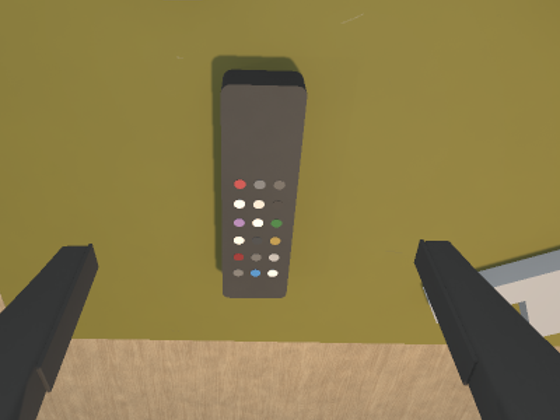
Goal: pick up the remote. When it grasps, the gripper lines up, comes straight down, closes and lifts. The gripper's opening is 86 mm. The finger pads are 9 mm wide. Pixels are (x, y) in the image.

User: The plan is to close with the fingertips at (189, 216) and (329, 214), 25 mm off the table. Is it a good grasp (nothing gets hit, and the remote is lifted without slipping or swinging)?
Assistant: No
